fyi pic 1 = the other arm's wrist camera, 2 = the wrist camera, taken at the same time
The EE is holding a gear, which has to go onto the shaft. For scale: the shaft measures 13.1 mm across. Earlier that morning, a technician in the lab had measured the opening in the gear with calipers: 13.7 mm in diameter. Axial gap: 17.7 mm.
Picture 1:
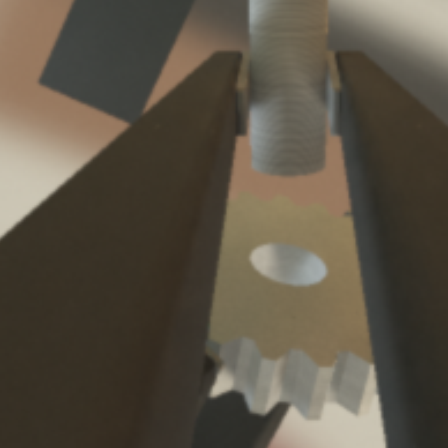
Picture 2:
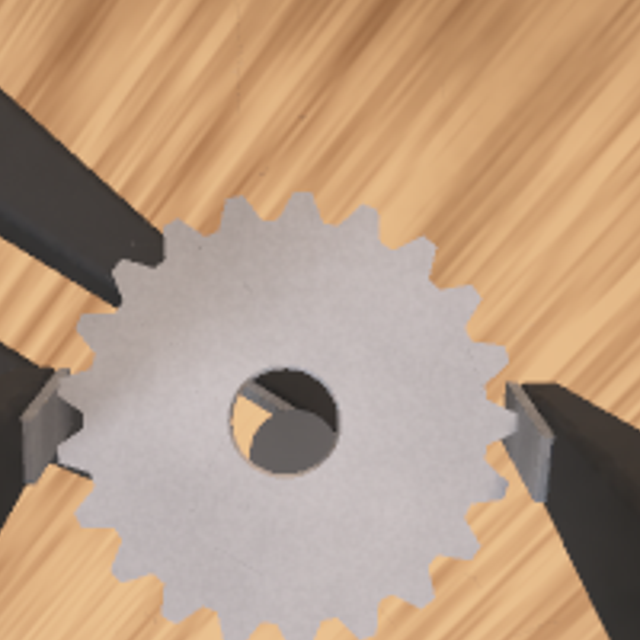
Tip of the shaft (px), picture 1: [288, 164]
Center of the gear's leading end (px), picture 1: [288, 263]
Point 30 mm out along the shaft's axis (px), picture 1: [288, 321]
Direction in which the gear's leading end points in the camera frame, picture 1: [0.19, -0.94, -0.28]
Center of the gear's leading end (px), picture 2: [285, 421]
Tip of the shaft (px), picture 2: [294, 453]
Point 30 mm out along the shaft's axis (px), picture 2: [301, 408]
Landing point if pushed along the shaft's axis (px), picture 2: [283, 446]
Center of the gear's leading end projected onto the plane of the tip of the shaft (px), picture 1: [288, 167]

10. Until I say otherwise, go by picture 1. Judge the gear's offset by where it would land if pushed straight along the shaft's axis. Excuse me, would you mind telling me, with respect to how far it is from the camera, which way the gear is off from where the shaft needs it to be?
Too near the camera

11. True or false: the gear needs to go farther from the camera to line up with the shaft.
True

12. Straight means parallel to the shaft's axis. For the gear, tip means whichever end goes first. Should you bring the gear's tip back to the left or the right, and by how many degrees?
The left, 11°

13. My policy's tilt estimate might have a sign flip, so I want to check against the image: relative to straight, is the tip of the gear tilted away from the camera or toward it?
The tip is tilted toward the camera.

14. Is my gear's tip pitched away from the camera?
No.
